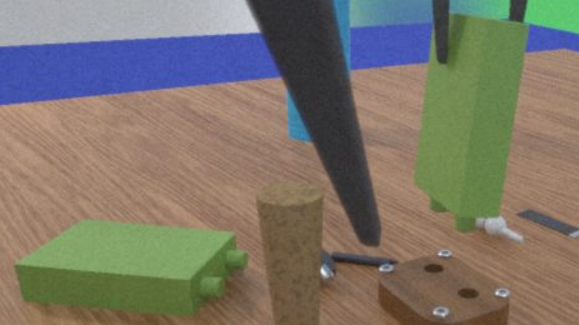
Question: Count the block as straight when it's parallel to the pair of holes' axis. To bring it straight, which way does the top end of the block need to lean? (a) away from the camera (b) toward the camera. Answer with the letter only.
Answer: b
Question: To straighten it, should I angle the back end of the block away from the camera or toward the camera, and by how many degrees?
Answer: Toward the camera, 7 degrees
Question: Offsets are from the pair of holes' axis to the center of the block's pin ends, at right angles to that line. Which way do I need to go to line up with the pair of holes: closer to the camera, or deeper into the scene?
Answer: Deeper into the scene.
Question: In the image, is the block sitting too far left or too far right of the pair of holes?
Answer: Left
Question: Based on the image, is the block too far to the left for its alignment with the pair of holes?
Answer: Yes
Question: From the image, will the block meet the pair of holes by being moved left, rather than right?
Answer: No
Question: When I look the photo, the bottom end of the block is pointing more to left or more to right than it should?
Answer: left
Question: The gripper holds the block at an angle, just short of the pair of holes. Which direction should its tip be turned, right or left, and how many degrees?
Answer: Right, 5 degrees
